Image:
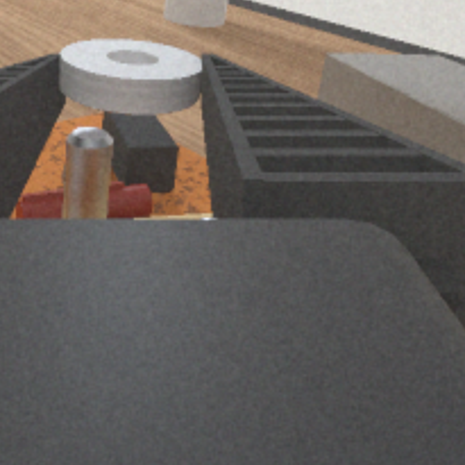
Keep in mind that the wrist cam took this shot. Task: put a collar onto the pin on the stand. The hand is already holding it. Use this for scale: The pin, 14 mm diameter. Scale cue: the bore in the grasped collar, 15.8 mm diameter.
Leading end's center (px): (130,89)
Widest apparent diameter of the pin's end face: 33 px
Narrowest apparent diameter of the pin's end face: 13 px
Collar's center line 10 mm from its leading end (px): (132,57)
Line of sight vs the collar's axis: 71 deg
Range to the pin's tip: 17.7 cm
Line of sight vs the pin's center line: 67 deg
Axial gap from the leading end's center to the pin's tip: 13.6 mm
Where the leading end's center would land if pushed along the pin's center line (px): (126,131)

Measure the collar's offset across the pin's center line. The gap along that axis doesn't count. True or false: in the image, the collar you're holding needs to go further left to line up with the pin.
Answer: True

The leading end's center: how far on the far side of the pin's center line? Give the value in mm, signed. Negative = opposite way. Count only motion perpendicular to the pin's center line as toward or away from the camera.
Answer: 3.5

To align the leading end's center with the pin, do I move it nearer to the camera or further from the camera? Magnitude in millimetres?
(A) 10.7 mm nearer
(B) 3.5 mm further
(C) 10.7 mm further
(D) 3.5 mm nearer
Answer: D

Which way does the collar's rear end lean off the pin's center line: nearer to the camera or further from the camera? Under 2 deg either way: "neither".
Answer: neither
